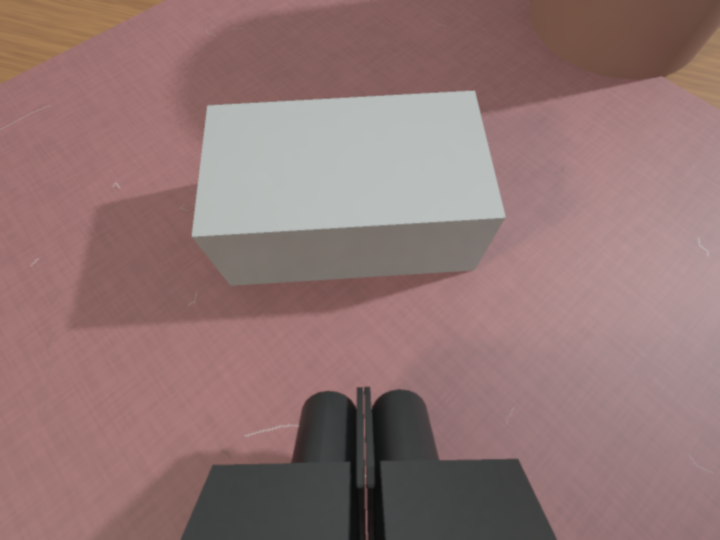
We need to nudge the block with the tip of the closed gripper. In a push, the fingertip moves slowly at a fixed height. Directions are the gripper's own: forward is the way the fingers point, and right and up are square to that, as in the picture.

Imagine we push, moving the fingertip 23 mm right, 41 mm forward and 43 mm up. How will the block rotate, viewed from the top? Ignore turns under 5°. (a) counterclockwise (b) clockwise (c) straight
a

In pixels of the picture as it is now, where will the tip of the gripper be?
[439, 201]

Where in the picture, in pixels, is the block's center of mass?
[347, 192]
